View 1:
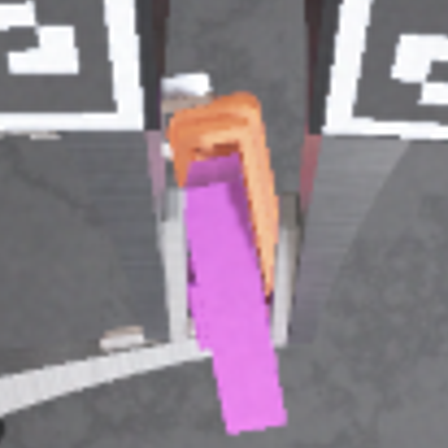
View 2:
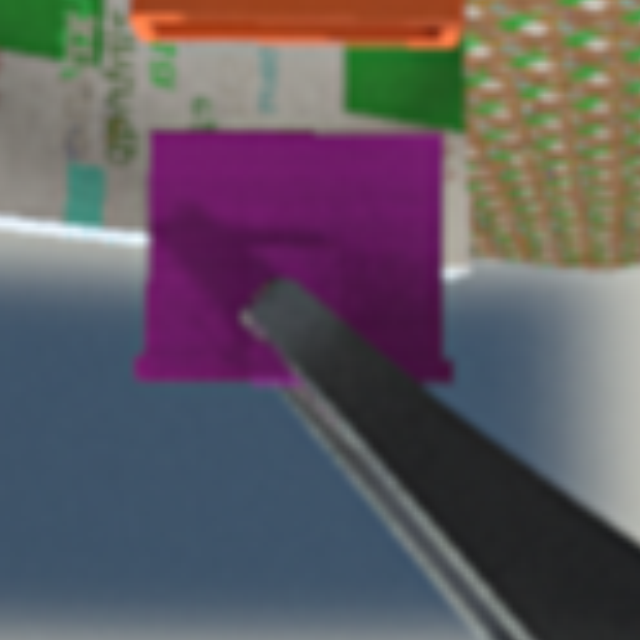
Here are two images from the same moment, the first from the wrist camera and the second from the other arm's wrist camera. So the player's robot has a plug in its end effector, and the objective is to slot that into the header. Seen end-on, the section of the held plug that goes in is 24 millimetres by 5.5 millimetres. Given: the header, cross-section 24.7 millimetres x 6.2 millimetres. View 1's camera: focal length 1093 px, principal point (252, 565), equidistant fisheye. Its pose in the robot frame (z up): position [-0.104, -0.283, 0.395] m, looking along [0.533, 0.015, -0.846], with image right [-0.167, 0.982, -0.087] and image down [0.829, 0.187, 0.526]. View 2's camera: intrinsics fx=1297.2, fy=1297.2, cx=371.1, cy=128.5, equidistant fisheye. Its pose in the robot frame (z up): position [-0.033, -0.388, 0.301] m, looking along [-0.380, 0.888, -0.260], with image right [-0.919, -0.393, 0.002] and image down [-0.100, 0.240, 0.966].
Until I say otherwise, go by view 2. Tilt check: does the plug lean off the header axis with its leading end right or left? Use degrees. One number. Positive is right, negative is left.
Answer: 0
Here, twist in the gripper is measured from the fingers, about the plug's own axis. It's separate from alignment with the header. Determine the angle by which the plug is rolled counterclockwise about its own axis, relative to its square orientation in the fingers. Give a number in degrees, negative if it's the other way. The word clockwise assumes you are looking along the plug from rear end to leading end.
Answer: +12
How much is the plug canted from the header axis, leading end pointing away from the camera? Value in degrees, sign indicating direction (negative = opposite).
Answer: 0
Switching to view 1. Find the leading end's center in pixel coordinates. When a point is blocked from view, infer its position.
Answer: (233, 258)
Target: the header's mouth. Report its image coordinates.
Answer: (233, 241)
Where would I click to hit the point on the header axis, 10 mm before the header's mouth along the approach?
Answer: (232, 262)
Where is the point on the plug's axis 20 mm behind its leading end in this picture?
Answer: (234, 310)
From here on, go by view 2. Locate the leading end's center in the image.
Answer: (297, 134)
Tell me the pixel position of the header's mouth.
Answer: (297, 31)
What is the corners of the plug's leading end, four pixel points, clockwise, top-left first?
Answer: (149, 127), (444, 131), (437, 141), (156, 137)
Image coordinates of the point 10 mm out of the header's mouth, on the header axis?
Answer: (295, 148)
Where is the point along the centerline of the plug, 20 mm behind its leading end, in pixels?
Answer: (294, 376)
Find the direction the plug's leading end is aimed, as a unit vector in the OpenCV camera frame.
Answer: [0.01, -0.99, 0.15]
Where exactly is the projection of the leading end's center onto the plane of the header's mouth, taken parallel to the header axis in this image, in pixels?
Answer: (298, 31)
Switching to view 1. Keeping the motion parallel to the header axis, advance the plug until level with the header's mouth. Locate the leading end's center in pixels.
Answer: (233, 240)
